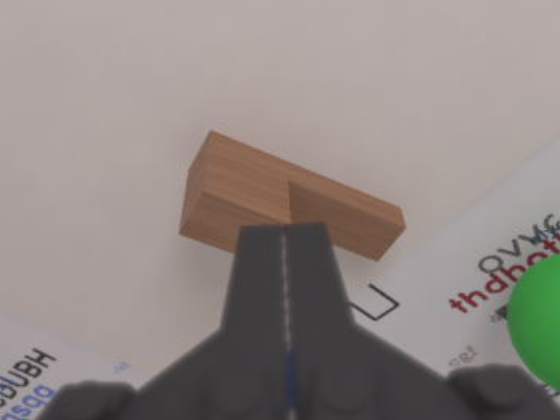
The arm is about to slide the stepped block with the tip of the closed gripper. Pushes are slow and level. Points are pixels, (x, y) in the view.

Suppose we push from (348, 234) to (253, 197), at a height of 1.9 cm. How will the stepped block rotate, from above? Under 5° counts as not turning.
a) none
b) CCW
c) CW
a

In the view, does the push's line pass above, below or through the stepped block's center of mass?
Through it

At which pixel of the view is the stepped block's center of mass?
(272, 201)

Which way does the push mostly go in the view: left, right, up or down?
left
